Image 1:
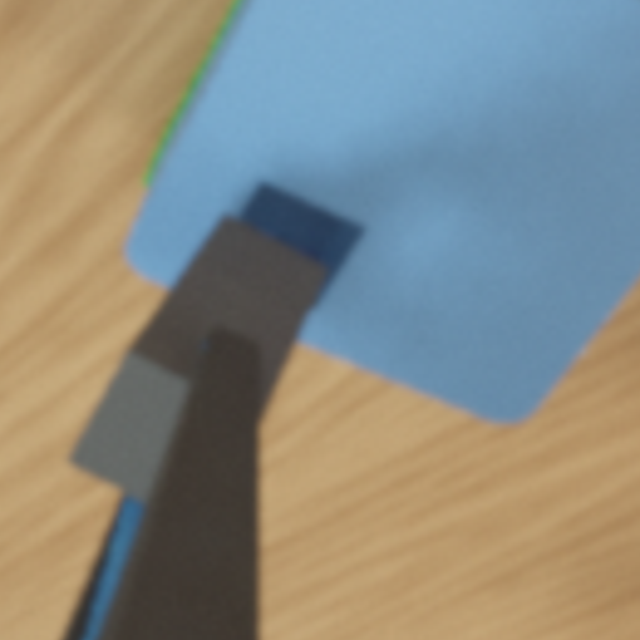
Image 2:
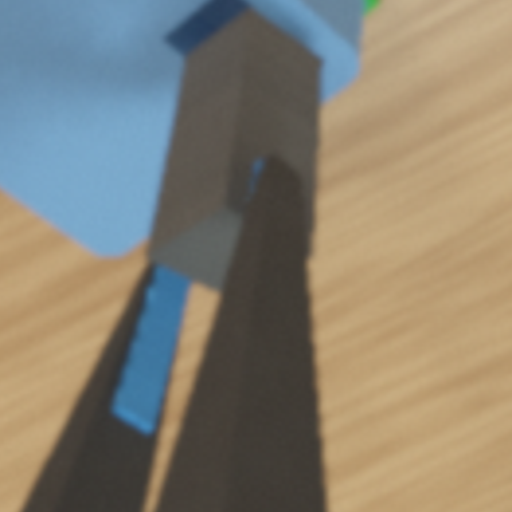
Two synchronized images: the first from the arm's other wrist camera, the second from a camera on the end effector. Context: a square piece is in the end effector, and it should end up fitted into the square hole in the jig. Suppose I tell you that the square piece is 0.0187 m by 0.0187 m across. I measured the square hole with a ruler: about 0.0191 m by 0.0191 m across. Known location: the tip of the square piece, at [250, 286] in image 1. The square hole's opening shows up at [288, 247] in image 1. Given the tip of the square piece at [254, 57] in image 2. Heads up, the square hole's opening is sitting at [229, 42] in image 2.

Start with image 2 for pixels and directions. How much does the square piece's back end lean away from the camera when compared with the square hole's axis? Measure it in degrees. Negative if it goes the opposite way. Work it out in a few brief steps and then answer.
Tip at [254, 57]
30 mm back along its center line: [238, 186]
If it were straight, that would be at [227, 159]
The difference has a component of 26.4 px further from the camera
At about 4.69 px/mm, that's 26.4 / 4.69 = 5.6 mm
Its back end leans asin(5.6 / 30) = 11° that way, so its tip points nearer to the camera
Answer: 11
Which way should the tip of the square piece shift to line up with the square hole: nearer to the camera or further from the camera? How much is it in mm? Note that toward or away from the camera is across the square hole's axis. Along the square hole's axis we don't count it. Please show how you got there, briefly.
Image 2: tip at [254, 57], square hole at [229, 42]
Image 1: tip at [250, 286], square hole at [288, 247]
Let g be the gap along the axis, d the offset away from image 2's camera, and s the offset to the right in image 2
s ≈ 5.5 mm
In image 2 it looks 1.4 mm out along the axis: 0.56 g + 0.83 d - 0.02 s = 1.4
In image 1 it looks 7.0 mm out along the axis: 0.58 g - 0.79 d + 0.18 s = 7.0
Solving: g = 6.7 mm, d = -2.7 mm
Answer: 2.7 mm further
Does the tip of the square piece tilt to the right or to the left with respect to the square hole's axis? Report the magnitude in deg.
6 degrees left
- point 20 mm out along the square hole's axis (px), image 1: [274, 325]
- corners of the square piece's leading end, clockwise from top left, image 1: [224, 211], [329, 269], [276, 359], [173, 303]
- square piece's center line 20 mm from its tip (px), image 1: [215, 348]
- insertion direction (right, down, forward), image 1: [-0.02, -0.47, 0.88]
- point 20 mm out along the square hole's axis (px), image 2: [210, 102]
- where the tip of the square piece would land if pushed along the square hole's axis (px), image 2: [259, 38]
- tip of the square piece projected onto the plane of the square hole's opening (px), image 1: [256, 261]
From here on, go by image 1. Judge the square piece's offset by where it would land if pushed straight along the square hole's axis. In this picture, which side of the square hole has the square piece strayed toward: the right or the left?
It has strayed toward the left.
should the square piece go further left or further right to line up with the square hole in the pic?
further right
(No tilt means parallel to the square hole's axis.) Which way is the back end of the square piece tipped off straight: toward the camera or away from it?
The back end is tipped toward the camera.
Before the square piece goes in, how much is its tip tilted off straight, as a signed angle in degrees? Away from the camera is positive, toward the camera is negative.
+9°
